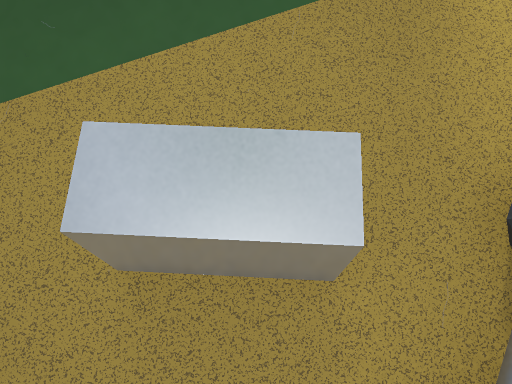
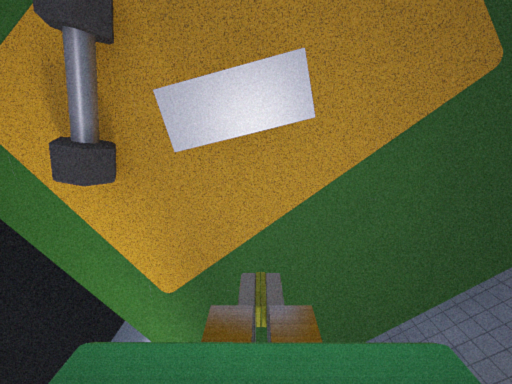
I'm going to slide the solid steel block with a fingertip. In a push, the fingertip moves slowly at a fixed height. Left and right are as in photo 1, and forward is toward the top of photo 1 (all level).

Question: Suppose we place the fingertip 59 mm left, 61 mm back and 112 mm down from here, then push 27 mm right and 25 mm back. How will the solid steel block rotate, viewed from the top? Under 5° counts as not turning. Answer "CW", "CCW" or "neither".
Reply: CCW
